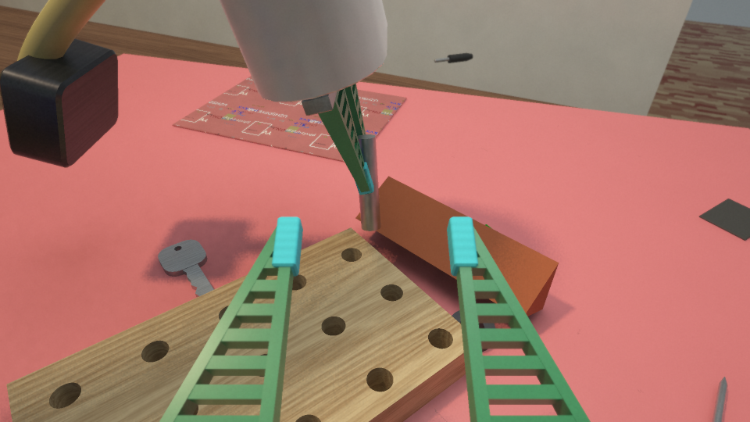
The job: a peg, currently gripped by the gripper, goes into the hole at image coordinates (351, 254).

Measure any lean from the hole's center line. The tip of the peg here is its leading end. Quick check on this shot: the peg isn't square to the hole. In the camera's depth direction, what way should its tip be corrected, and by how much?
Away from the camera, 15°
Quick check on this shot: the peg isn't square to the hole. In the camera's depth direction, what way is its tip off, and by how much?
Toward the camera, 15°
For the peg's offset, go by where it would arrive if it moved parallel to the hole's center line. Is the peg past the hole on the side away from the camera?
Yes
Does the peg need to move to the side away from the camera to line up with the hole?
No
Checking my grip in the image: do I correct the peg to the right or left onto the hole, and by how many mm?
Left, 10 mm
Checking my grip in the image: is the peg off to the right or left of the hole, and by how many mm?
Right, 10 mm
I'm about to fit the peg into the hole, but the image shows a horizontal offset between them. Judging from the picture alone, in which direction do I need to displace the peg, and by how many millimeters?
Left, 10 mm.
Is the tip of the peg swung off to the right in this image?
Yes.
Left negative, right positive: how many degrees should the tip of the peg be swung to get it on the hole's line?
-4°
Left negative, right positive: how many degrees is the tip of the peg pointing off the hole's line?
4°
